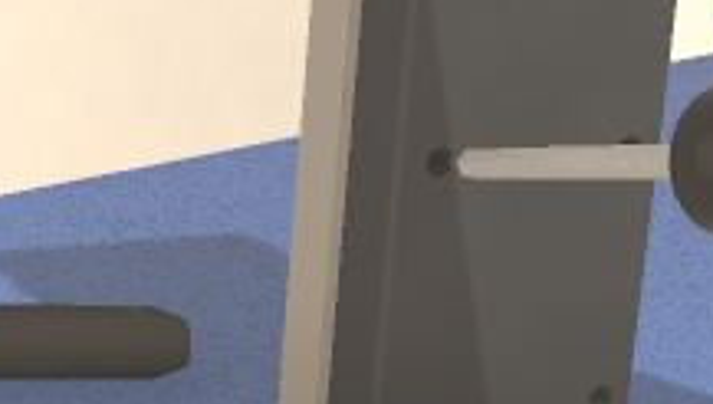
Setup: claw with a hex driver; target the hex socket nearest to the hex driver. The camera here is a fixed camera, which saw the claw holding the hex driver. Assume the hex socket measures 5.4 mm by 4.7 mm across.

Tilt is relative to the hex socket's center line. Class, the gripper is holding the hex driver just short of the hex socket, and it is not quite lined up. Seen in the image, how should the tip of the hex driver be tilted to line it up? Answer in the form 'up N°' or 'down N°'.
up 8°

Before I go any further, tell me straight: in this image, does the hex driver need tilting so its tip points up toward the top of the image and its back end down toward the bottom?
Yes

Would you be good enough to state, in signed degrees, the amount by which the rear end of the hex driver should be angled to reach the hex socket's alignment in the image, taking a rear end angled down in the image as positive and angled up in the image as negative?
+8°

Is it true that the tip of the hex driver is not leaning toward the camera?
Yes

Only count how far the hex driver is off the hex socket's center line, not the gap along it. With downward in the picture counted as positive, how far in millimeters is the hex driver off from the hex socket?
-1 mm

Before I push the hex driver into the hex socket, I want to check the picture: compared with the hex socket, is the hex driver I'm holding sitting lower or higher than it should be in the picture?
higher
